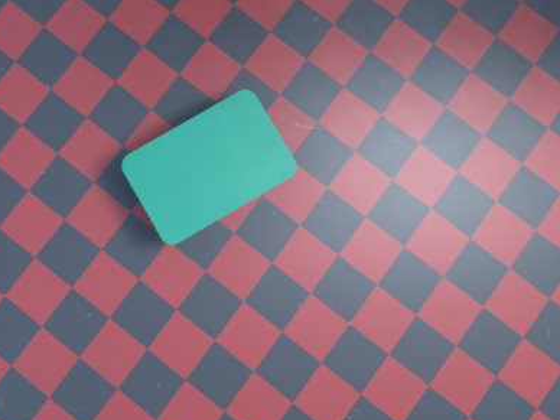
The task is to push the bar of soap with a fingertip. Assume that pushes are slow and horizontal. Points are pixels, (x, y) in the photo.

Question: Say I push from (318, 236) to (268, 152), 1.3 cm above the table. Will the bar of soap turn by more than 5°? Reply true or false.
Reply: true
